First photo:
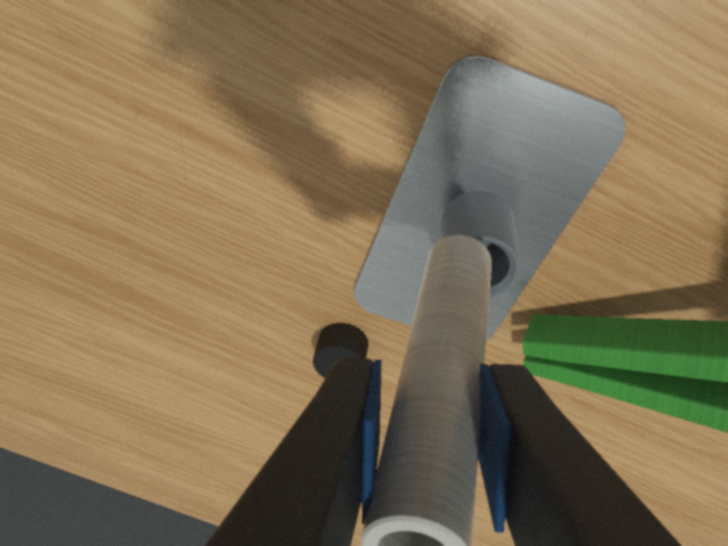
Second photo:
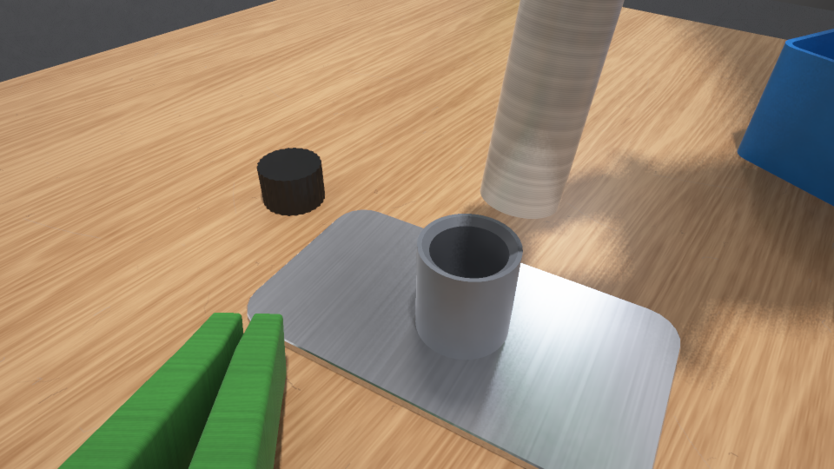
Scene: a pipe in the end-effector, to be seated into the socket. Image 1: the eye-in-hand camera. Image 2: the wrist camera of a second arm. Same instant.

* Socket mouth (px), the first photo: (478, 269)
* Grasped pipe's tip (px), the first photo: (459, 262)
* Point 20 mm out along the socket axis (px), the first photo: (480, 306)
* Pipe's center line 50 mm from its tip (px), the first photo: (443, 362)
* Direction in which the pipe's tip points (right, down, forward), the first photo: [0.21, -0.53, 0.82]
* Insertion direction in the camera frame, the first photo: [0.13, -0.61, 0.78]
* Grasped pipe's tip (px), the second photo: (519, 196)
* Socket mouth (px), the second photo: (469, 245)
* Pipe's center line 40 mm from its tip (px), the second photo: (560, 40)
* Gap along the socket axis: 12.1 mm
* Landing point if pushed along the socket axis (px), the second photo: (513, 232)
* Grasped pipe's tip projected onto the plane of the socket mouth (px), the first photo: (459, 241)
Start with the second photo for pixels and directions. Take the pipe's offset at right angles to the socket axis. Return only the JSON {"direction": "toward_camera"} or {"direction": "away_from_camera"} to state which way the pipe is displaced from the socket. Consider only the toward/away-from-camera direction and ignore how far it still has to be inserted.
{"direction": "away_from_camera"}
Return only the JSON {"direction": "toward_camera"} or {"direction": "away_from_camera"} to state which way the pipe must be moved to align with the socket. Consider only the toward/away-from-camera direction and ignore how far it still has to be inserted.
{"direction": "toward_camera"}
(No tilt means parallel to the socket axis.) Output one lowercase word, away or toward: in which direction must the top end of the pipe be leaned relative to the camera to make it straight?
toward
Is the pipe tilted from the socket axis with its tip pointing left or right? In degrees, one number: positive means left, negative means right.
5
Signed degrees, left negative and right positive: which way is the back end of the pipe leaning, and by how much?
+5°
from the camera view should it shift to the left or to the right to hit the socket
to the left
